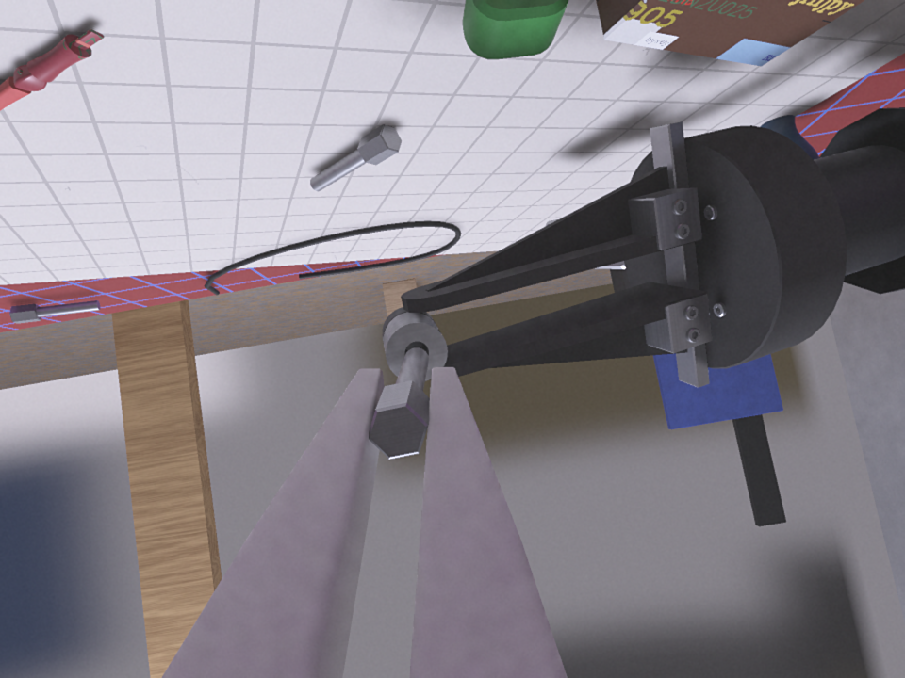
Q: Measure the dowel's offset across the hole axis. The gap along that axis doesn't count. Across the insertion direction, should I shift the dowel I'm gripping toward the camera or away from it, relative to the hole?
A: I should shift it away from the camera.
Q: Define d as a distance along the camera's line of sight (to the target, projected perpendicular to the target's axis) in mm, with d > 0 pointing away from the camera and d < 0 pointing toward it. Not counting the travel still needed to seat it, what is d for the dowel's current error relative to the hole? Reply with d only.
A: -1
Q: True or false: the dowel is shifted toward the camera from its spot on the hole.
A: True
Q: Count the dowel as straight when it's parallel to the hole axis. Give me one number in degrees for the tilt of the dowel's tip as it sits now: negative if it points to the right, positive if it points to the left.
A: -9.0°
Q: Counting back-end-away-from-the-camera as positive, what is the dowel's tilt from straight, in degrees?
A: -3.0 degrees
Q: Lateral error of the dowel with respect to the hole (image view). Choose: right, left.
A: Left
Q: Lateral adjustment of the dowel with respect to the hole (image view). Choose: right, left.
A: Right
